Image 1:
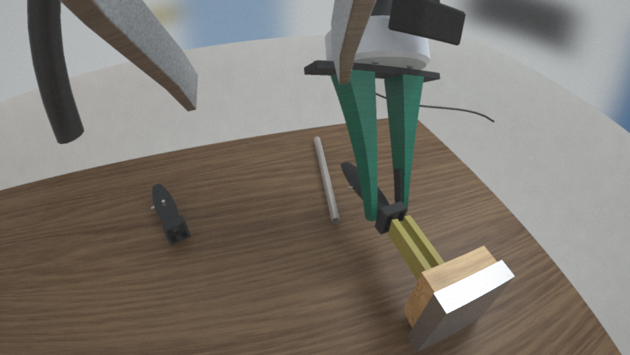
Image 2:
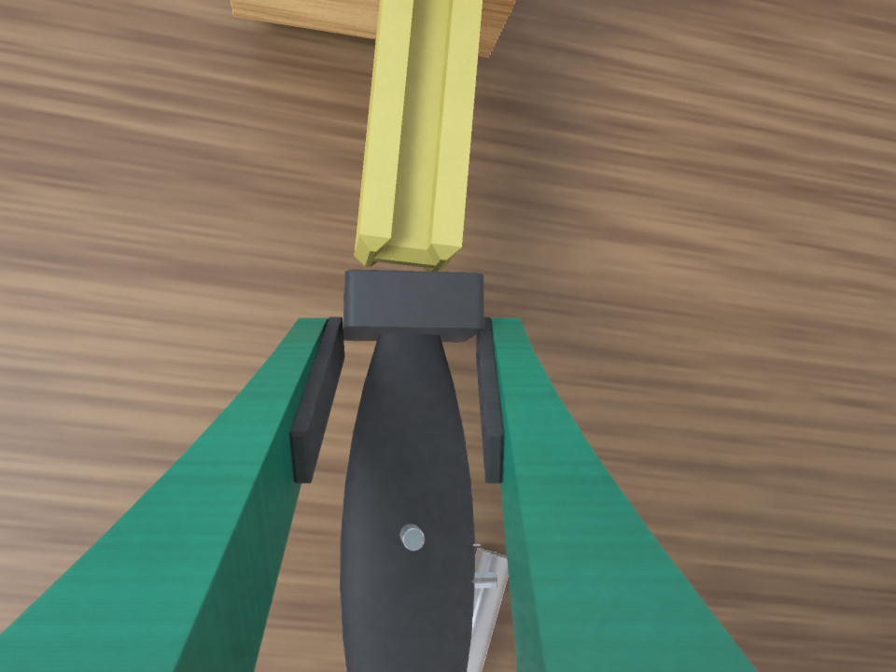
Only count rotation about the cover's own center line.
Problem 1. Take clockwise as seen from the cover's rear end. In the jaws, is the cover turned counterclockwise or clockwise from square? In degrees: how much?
clockwise, 7.9°
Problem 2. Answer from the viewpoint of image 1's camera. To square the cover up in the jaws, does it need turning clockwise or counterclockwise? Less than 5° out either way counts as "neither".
clockwise
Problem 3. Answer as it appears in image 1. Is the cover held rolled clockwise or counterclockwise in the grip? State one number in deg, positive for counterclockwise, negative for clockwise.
+7.9
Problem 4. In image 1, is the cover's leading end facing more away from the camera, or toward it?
toward
